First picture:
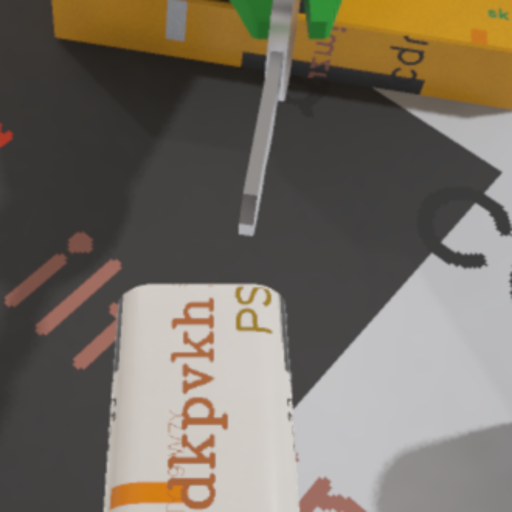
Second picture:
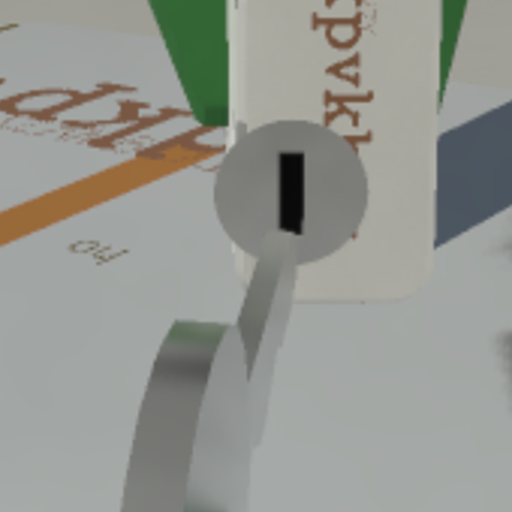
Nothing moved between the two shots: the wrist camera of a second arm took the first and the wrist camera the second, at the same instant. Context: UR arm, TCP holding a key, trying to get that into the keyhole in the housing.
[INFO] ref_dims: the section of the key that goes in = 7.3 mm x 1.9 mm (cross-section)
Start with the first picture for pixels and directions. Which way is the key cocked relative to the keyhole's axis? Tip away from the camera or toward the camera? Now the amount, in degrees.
Away, 1°
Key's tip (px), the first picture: (246, 229)
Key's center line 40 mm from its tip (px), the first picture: (283, 25)
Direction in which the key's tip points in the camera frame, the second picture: [0.16, -0.18, 0.97]
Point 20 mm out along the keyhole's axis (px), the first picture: (231, 242)
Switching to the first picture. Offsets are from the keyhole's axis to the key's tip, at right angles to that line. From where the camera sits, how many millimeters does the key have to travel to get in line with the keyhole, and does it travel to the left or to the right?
2 mm, to the left
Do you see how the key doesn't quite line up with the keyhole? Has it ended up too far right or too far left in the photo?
It's ended up too far right.
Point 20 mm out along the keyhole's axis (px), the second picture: (308, 296)
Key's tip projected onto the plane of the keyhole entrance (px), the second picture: (270, 161)
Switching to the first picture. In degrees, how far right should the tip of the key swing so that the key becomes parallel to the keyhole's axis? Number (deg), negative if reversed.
+10
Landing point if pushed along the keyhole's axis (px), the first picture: (251, 367)
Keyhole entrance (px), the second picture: (291, 193)
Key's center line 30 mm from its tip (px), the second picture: (224, 466)
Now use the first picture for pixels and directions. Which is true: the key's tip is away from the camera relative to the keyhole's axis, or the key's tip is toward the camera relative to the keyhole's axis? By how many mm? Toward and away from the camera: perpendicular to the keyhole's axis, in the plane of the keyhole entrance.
Toward, 3 mm
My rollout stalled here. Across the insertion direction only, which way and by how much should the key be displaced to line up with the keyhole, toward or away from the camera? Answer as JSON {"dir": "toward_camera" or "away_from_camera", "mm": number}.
{"dir": "away_from_camera", "mm": 3}
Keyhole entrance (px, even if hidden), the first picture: (234, 378)
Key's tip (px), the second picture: (284, 261)
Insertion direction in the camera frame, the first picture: [0.00, 0.77, -0.64]
